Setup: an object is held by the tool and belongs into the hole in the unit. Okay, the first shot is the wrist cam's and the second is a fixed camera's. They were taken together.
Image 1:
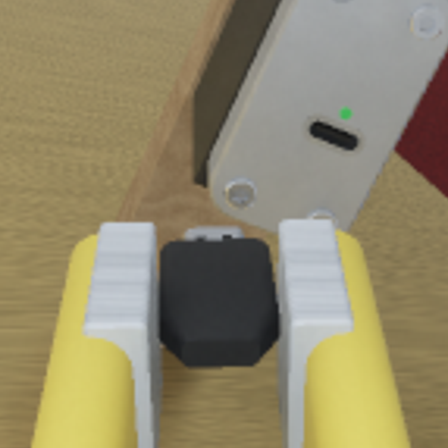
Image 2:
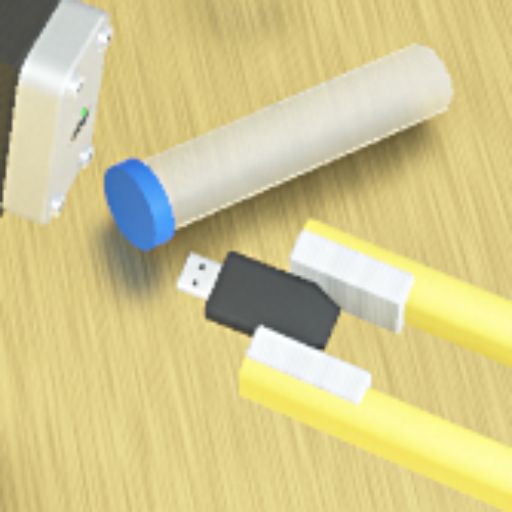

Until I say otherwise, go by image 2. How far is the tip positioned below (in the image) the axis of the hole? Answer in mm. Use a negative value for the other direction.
19.8
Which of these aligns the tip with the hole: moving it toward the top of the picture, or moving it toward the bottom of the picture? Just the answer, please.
up
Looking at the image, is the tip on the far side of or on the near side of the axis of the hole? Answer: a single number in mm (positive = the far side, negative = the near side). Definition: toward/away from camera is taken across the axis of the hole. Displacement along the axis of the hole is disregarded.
-3.3
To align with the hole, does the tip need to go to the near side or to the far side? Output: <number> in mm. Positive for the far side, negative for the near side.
3.3
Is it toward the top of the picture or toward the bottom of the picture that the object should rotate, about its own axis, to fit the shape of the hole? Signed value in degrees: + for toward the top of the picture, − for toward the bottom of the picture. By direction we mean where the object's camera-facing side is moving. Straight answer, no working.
24
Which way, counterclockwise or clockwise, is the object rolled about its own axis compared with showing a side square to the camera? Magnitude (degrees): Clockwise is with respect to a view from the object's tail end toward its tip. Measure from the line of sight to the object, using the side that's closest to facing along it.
Can't tell exactly from this view: somewhere between 22 deg clockwise and 13 deg counterclockwise. A closer look or another angle would help.
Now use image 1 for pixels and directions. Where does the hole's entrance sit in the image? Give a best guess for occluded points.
(333, 135)
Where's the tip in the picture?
(213, 234)
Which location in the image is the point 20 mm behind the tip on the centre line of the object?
(217, 306)
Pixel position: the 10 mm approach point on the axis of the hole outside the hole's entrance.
(340, 160)
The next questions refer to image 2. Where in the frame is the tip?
(183, 270)
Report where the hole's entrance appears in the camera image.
(80, 124)
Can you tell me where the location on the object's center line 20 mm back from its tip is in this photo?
(278, 308)
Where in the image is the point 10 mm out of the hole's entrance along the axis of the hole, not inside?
(126, 142)
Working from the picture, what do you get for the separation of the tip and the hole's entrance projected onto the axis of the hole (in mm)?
30.7
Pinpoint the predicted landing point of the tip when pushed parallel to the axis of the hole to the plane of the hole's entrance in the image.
(41, 213)
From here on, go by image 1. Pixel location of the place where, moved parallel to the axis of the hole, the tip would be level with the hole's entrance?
(210, 148)
